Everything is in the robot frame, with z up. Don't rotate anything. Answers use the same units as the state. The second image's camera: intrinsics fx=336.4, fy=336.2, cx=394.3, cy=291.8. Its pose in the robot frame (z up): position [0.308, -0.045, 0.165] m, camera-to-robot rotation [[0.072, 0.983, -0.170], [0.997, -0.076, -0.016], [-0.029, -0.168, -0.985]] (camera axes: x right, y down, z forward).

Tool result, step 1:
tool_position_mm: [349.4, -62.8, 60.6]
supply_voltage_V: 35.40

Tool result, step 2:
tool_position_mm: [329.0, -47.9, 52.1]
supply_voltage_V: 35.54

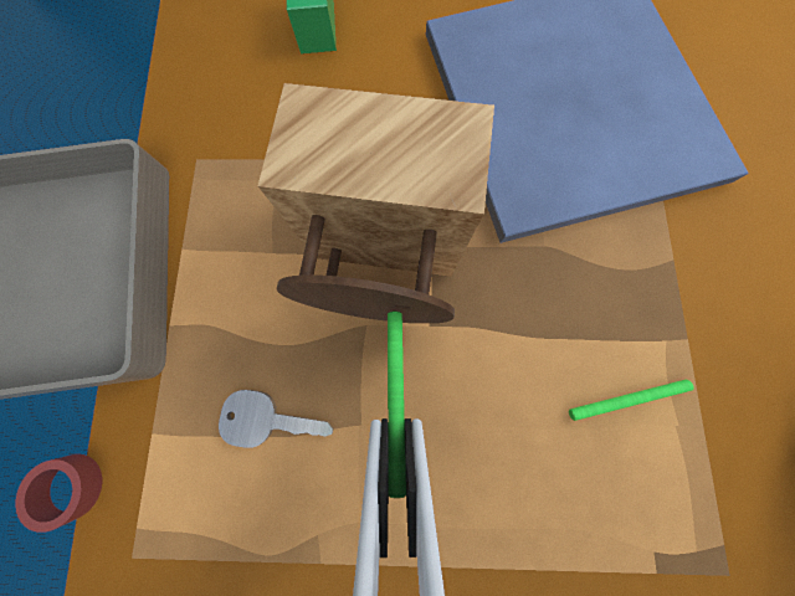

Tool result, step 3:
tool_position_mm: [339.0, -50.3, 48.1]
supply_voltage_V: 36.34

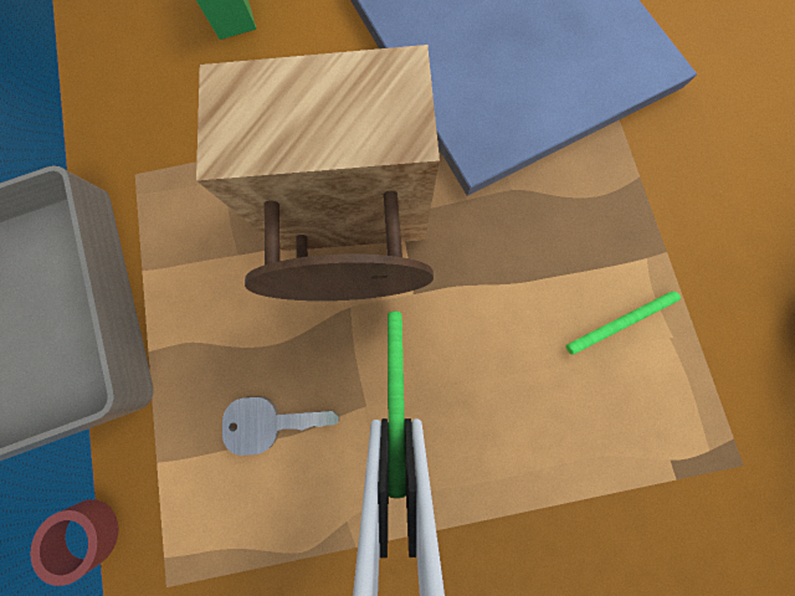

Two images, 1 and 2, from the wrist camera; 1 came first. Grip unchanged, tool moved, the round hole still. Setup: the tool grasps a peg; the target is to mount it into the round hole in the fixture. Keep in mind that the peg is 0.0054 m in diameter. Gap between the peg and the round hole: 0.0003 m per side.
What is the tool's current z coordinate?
48.1 mm
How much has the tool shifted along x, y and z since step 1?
[-10.4, 12.5, -12.5]
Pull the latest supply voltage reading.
36.34 V
